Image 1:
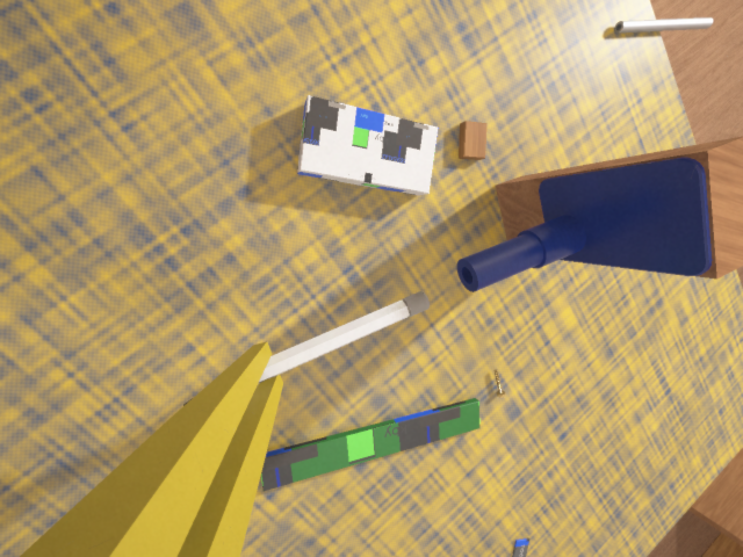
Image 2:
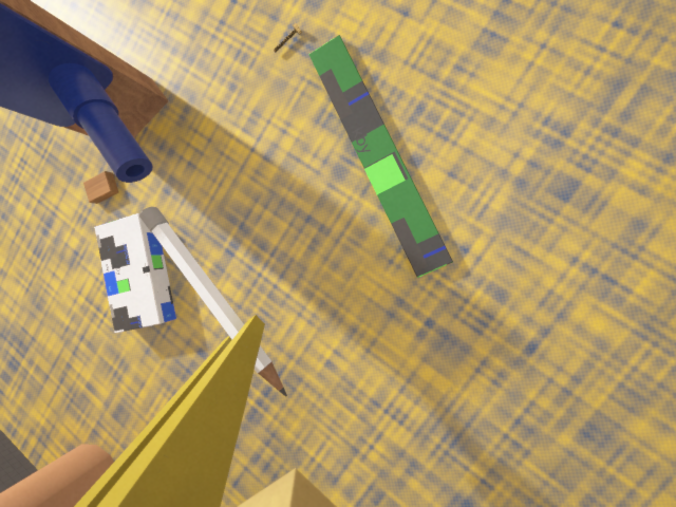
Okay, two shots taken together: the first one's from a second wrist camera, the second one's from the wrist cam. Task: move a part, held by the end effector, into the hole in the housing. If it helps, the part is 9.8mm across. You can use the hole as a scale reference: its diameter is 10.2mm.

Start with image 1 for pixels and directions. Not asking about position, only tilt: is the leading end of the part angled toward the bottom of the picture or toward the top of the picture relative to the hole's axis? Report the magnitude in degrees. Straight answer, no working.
1.2° up

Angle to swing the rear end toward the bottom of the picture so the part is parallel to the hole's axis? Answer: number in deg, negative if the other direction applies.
-1.2
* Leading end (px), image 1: (425, 299)
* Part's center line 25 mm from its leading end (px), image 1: (381, 318)
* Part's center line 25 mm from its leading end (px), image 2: (174, 247)

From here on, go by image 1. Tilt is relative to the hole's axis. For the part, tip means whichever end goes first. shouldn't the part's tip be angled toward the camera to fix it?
no
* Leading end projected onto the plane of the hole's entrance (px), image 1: (478, 277)
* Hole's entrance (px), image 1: (467, 275)
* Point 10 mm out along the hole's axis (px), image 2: (144, 183)

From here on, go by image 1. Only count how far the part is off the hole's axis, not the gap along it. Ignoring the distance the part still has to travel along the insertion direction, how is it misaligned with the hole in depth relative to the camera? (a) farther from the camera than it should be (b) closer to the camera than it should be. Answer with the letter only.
b

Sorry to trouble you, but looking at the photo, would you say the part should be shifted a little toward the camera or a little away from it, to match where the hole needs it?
away
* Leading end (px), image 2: (148, 211)
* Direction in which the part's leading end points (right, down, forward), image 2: [-0.64, -0.76, 0.12]
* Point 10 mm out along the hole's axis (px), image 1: (451, 281)
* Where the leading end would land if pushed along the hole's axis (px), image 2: (117, 166)
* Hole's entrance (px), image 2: (135, 170)

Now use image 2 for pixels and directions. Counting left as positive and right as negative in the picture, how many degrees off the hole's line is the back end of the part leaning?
-2.2°
